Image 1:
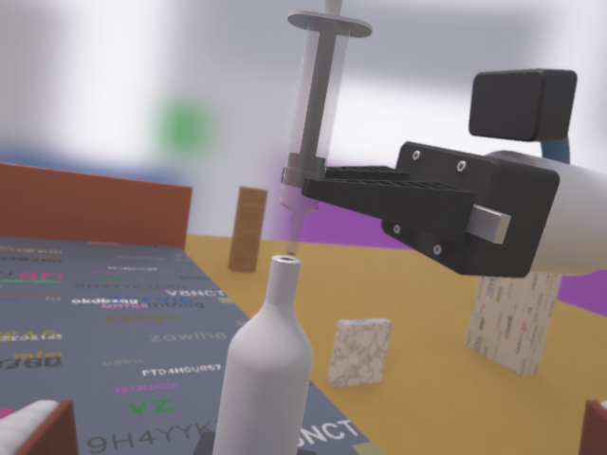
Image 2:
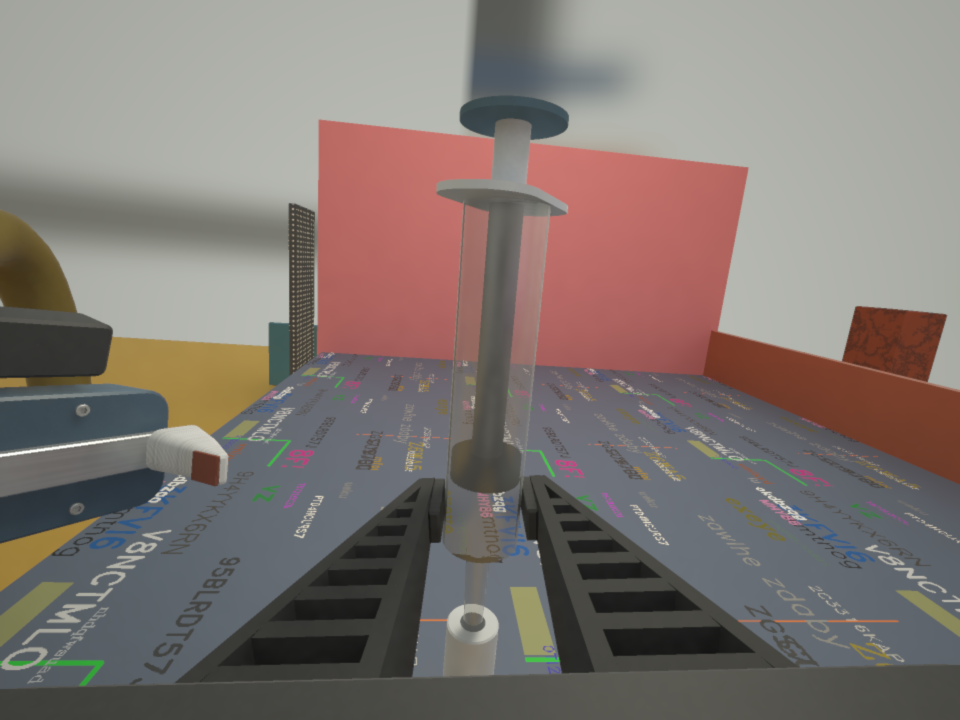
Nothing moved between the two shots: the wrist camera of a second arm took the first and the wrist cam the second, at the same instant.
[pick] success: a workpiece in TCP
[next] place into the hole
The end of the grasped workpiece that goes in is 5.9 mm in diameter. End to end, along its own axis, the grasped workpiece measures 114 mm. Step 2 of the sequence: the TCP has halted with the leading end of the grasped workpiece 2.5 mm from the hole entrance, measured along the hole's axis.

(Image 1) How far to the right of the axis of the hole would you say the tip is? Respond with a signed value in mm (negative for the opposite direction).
2
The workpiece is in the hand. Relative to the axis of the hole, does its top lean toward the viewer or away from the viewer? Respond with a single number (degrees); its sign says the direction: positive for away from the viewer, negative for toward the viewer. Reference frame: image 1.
0
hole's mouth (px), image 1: [286, 258]
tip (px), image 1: [291, 253]
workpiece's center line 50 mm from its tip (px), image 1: [310, 141]
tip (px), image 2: [473, 618]
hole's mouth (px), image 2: [472, 621]
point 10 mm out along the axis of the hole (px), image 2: [476, 587]
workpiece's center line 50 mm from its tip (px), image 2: [488, 426]
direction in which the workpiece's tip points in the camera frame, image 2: [-0.07, 0.98, 0.20]
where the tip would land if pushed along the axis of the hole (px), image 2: [472, 626]
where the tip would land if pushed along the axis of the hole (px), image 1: [290, 259]
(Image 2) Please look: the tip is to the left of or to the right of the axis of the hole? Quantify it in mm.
0 mm
